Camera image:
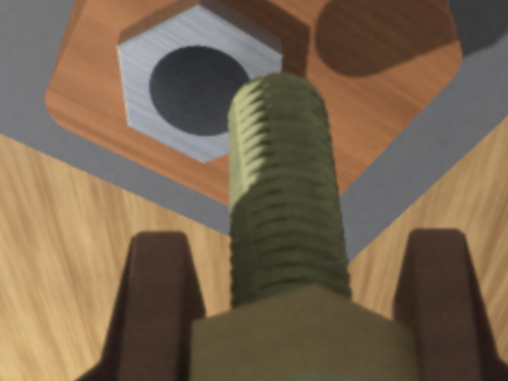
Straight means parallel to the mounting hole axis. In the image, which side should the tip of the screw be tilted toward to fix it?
Right
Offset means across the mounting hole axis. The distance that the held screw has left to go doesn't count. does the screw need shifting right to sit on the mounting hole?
no
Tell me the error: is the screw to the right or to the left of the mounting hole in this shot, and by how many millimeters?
To the right, 12.5 millimeters
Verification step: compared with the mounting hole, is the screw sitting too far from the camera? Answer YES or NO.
NO
